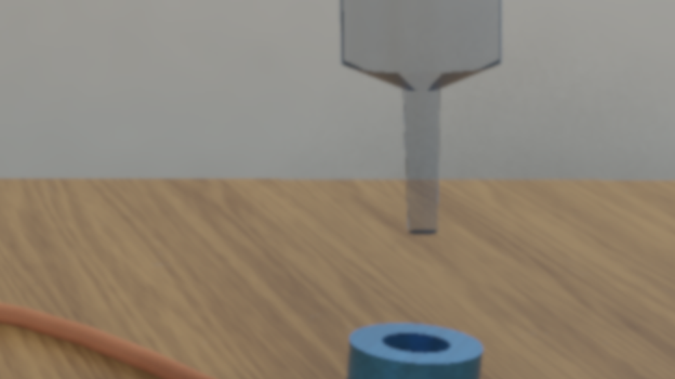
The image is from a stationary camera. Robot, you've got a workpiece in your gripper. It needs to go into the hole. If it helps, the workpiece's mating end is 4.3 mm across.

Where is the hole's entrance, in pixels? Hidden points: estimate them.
(416, 342)

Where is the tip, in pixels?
(422, 232)

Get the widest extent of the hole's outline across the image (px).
70 px

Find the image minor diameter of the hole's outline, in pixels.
20 px

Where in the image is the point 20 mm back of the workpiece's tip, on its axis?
(421, 57)

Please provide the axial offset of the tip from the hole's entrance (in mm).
13 mm

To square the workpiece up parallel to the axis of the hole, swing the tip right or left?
left

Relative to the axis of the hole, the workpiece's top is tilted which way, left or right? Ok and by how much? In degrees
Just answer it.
left, 5 deg

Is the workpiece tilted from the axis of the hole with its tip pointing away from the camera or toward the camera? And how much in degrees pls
toward, 2 deg
